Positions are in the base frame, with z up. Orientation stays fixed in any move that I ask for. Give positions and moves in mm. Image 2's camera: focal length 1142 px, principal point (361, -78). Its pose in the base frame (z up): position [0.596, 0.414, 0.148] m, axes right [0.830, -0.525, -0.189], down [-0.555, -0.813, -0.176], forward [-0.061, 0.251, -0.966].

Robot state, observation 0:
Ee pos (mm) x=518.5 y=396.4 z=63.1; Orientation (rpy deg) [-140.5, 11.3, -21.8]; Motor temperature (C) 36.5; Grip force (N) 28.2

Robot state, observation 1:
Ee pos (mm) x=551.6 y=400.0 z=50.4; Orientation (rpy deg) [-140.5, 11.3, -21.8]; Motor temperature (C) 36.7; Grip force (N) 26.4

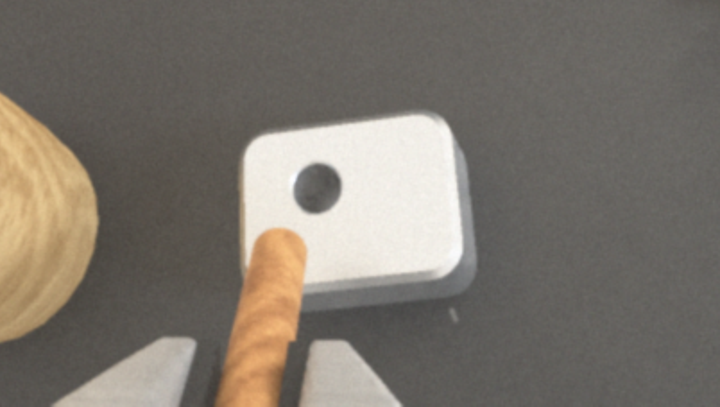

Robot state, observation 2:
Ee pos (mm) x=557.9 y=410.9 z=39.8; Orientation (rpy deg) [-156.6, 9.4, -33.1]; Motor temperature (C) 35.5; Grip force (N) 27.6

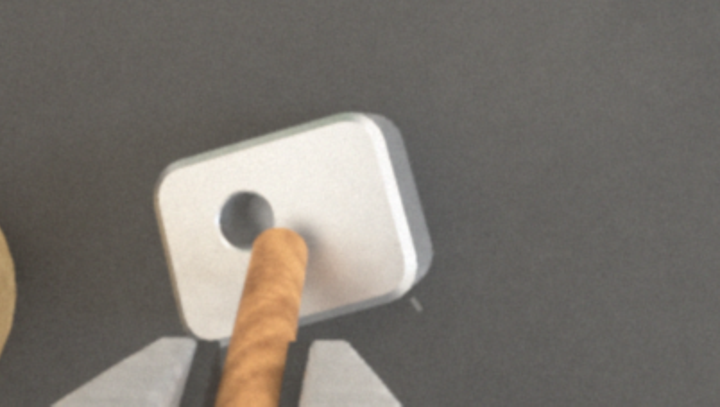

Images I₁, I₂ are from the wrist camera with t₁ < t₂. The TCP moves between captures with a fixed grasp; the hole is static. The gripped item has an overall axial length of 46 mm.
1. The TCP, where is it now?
x=557.9 y=410.9 z=39.8

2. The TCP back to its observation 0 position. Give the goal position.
x=518.5 y=396.4 z=63.1

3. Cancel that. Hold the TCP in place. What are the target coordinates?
x=557.9 y=410.9 z=39.8

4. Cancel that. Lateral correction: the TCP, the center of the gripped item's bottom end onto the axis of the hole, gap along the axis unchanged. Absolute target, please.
x=555.1 y=416.4 z=39.8
